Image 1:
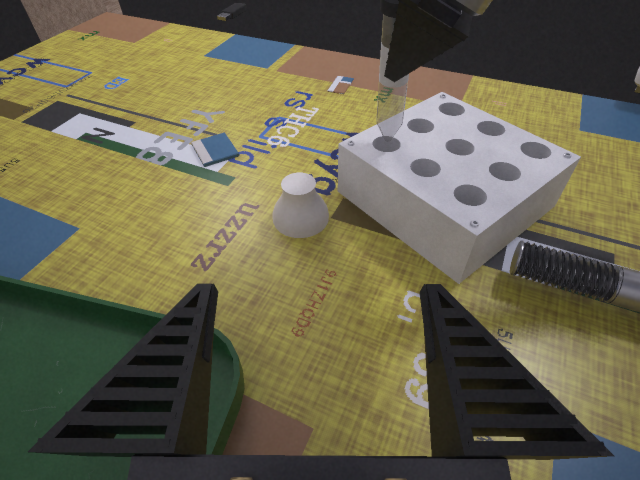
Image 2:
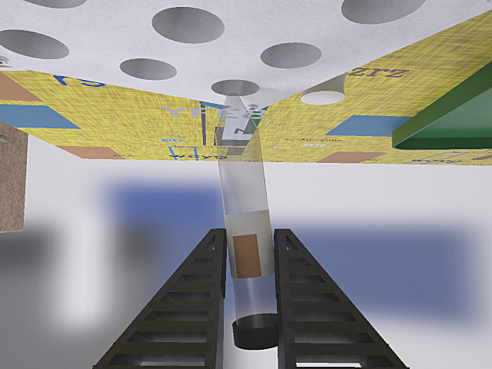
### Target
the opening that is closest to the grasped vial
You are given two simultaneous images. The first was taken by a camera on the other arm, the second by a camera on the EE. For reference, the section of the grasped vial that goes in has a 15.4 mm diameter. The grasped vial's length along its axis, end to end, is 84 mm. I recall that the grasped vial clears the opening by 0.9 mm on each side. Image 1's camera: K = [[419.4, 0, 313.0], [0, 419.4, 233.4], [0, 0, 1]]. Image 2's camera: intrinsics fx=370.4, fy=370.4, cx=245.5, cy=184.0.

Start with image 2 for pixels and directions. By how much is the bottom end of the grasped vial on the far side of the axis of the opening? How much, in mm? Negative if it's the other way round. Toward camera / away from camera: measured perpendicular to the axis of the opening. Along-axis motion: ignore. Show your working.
Image 2: tip at (232, 94), opening at (235, 88)
Image 1: tip at (387, 139), opening at (386, 143)
Let g be the gap along the axis, d the offset away from image 2's camera, and s the offset to the right in image 2
s ≈ -1.1 mm
In image 2 it looks 2.2 mm out along the axis: 0.94 g + 0.33 d = 2.2
In image 1 it looks 0.5 mm across the axis (right is positive): -0.98 d - 0.19 s = 0.5
Solving: g = 2.4 mm, d = -0.3 mm
Final answer: -0.3
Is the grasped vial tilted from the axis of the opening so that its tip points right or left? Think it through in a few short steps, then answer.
Tip at (232, 94)
50 mm back along its center line: (249, 236)
If it were straight, that would be at (231, 238)
The difference has a component of 17.8 px right
At about 2.93 px/mm, that's 17.8 / 2.93 = 6.1 mm
Its back end leans asin(6.1 / 50) = 7° that way, so its tip points left
Final answer: left
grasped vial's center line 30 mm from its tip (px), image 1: (391, 97)
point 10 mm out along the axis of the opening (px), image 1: (388, 129)
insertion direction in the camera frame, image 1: [0.03, 0.69, 0.73]
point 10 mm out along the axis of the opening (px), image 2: (235, 116)
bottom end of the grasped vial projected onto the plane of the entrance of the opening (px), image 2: (232, 88)
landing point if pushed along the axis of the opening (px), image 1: (387, 143)
